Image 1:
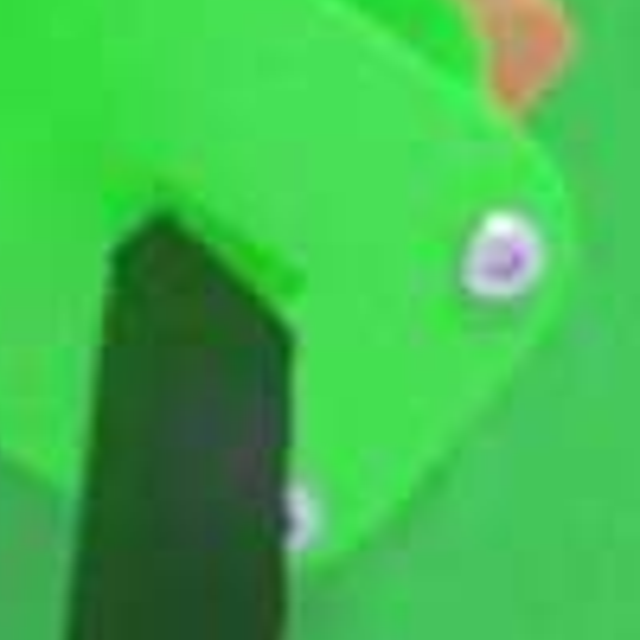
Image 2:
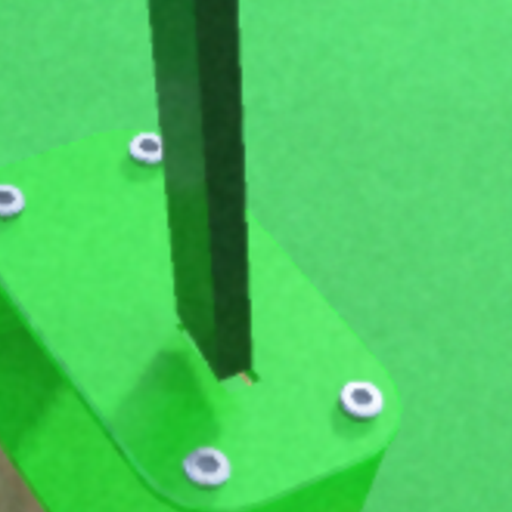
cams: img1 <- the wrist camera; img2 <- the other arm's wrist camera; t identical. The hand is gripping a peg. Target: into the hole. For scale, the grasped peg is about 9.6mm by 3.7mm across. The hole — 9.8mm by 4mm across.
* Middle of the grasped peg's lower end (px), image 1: [204, 289]
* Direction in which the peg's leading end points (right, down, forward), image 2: [0.13, 0.60, 0.79]
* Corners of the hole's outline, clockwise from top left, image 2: [175, 325], [207, 312], [262, 380], [229, 393]

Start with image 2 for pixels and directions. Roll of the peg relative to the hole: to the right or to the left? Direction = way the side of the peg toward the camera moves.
Left

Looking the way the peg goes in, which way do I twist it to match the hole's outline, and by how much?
Counterclockwise, 8°
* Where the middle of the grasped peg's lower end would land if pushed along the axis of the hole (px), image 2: [210, 355]
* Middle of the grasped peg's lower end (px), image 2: [214, 340]
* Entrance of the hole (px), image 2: [218, 352]
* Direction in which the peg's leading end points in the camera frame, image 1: [0.05, -0.45, 0.89]

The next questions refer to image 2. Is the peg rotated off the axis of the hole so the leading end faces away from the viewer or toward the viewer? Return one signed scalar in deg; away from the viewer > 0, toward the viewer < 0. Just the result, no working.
5

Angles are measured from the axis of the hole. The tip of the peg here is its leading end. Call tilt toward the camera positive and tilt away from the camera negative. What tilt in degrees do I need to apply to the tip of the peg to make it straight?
+5°
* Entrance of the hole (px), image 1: [209, 256]
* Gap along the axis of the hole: 2.3 mm

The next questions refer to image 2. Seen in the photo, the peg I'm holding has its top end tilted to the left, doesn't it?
Yes

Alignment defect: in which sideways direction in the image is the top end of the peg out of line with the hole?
Left

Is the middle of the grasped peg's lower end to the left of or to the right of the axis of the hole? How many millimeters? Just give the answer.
0.7 mm left

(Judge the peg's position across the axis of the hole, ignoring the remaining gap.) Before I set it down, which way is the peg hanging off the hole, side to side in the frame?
Left
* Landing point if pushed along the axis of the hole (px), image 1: [197, 269]
